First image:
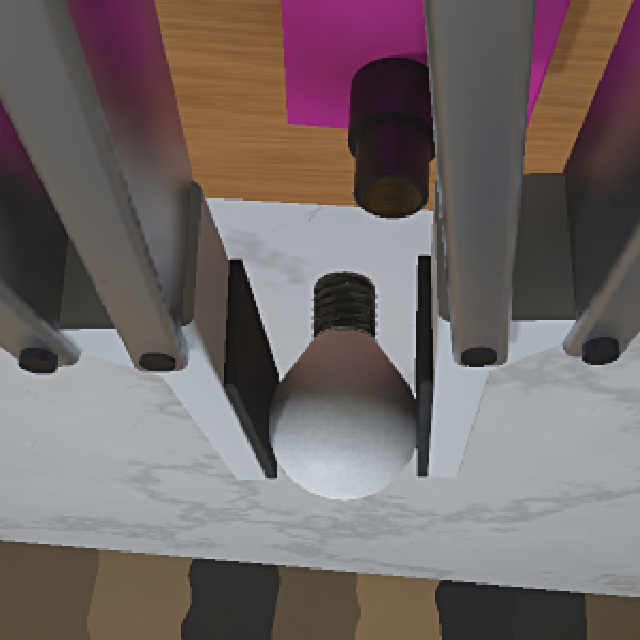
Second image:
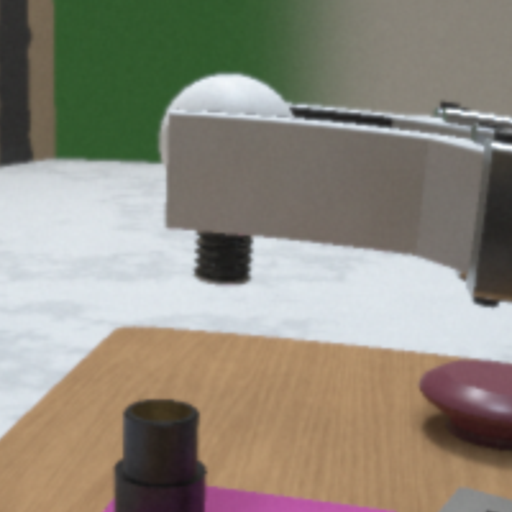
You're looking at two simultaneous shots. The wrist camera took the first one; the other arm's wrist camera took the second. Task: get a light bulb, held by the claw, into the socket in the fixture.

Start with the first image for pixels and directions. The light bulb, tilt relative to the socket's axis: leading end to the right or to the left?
Left
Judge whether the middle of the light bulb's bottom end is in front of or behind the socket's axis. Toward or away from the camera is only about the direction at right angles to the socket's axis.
In front
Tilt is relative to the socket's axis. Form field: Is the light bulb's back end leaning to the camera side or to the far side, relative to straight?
The back end leans 2° to the camera side.
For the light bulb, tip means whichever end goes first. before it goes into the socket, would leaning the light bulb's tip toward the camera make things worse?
no
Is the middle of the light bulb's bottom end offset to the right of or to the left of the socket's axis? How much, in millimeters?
8.1 mm left
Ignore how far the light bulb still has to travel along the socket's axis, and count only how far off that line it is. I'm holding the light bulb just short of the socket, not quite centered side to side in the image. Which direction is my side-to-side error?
Leftward.
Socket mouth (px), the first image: [390, 197]
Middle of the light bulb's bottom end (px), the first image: [344, 287]
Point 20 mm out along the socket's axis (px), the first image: [386, 284]
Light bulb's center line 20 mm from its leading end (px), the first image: [344, 385]
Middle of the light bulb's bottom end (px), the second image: [222, 278]
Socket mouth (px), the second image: [161, 410]
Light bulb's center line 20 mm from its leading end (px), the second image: [227, 181]
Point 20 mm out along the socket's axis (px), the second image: [163, 316]
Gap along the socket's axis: 26.8 mm
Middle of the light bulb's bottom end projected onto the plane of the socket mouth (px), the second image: [217, 403]
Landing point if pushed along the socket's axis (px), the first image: [352, 163]
